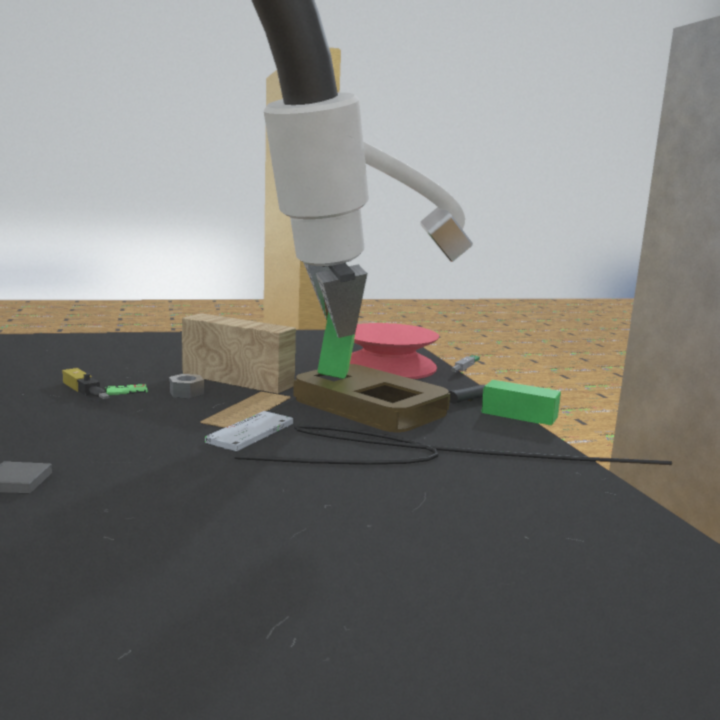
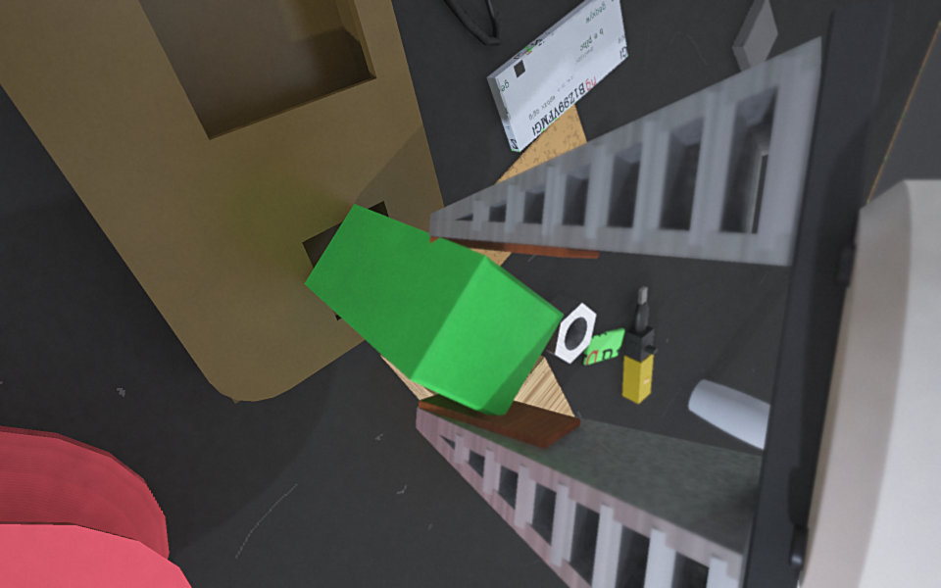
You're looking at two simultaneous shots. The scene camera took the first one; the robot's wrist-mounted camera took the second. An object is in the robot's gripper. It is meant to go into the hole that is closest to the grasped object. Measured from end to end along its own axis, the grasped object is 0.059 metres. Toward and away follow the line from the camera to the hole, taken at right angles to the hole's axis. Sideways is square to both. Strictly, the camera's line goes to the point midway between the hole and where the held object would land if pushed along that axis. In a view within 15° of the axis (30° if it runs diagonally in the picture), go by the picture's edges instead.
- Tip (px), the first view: [332, 373]
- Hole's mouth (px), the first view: [333, 375]
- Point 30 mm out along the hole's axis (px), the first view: [334, 341]
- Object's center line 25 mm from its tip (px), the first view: [338, 345]
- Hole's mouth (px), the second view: [360, 261]
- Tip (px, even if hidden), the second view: [365, 264]
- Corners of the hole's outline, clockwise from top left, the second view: [301, 242], [383, 200], [408, 276], [337, 320]
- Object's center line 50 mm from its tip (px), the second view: [469, 329]
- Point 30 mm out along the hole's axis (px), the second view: [427, 296]
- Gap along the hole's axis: 2.2 mm
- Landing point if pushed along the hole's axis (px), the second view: [360, 262]
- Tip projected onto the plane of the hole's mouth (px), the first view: [332, 375]
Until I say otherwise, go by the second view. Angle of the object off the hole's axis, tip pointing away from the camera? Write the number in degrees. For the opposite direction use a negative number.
8
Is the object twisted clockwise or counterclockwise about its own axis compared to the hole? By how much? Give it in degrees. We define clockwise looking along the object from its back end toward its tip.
Counterclockwise, 34°
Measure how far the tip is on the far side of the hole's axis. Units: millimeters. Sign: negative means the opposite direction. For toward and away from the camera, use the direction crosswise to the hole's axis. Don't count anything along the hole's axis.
0.3
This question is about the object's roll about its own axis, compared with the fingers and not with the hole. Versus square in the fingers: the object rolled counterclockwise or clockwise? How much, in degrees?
Clockwise, 27°
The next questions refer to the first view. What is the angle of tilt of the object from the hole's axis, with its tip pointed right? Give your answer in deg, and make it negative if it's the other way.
-8
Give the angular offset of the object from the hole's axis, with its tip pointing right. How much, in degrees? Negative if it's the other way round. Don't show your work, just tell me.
-8
